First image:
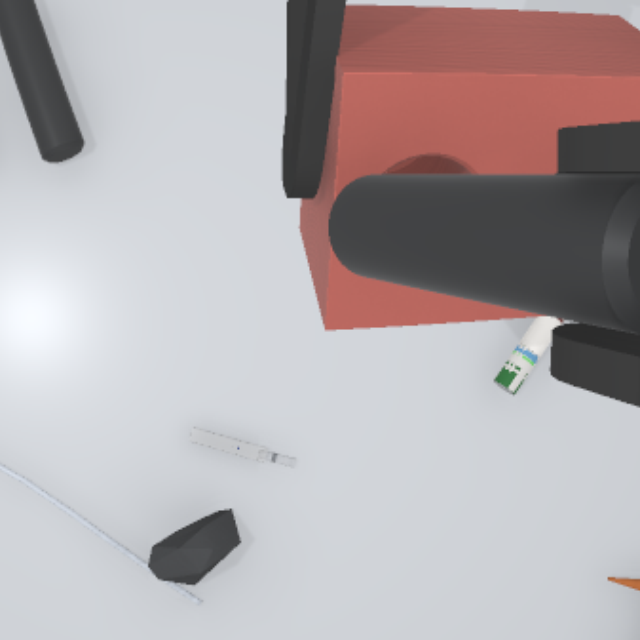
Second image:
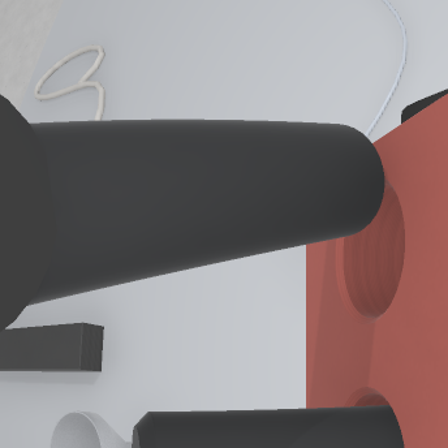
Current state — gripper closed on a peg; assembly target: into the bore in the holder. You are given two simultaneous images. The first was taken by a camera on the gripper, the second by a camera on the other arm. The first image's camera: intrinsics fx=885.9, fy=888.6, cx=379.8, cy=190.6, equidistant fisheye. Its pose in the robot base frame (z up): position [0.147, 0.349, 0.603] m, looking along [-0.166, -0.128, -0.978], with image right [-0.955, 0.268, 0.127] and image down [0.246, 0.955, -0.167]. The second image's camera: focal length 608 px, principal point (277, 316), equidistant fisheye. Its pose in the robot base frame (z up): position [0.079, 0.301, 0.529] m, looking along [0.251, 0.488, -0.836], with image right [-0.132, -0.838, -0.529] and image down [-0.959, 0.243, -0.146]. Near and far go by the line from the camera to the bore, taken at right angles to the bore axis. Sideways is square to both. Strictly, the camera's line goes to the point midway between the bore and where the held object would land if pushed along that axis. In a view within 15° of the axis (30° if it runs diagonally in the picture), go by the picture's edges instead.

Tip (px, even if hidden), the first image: (370, 225)
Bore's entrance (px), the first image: (424, 212)
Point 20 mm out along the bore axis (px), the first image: (454, 271)
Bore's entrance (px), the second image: (366, 249)
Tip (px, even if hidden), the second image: (343, 180)
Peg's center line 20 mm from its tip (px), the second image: (260, 186)
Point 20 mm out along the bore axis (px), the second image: (248, 240)
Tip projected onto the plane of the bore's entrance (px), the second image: (364, 182)
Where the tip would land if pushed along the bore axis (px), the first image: (365, 214)

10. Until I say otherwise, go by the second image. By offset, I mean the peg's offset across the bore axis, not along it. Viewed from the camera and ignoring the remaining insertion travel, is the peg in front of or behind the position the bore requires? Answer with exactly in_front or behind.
behind

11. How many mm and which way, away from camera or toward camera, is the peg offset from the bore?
3 mm away from the camera.

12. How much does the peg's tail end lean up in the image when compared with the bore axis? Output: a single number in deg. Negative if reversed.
-8

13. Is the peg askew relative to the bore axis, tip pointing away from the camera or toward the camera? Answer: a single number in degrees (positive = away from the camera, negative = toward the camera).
30
